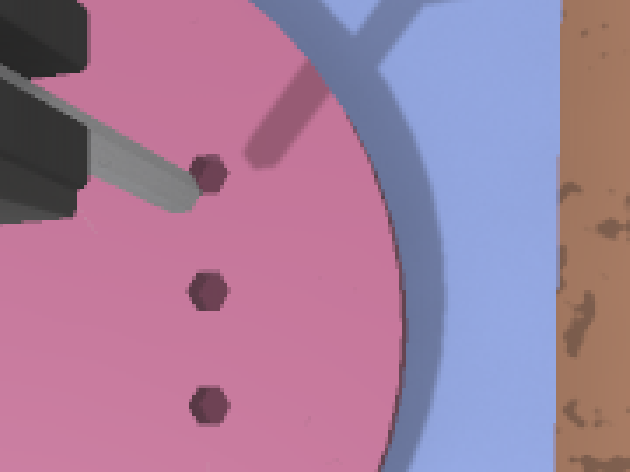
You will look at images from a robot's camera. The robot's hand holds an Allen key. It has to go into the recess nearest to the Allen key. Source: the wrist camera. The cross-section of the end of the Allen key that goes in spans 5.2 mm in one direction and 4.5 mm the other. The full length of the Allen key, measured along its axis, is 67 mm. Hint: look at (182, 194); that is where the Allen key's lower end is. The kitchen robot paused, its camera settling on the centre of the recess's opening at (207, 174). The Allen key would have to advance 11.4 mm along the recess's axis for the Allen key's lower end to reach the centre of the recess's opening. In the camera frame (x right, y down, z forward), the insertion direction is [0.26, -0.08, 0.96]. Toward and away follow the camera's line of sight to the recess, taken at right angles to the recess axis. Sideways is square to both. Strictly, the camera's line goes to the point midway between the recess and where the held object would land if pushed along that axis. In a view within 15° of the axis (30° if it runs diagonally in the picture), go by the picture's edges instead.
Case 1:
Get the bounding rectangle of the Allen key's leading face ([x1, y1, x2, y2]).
[164, 175, 201, 213]
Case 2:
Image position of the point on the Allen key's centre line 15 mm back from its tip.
(127, 165)
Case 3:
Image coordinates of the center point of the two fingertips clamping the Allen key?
(20, 107)
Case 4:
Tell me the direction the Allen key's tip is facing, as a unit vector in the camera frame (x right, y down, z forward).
[0.38, 0.00, 0.92]
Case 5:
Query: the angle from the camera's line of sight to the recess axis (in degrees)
17.3
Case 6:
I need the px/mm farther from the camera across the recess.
7.5
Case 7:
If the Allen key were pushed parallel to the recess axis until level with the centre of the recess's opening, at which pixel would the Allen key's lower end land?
(207, 207)
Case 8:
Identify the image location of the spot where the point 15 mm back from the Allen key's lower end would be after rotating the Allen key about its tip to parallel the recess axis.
(144, 174)
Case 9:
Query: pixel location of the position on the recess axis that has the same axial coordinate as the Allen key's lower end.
(182, 159)
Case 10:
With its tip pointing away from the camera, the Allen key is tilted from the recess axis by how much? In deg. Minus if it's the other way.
-8.5
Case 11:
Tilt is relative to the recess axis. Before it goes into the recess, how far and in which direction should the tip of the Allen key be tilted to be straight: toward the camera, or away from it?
8.5° away from the camera
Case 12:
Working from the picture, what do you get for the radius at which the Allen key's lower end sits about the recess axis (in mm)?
4.1
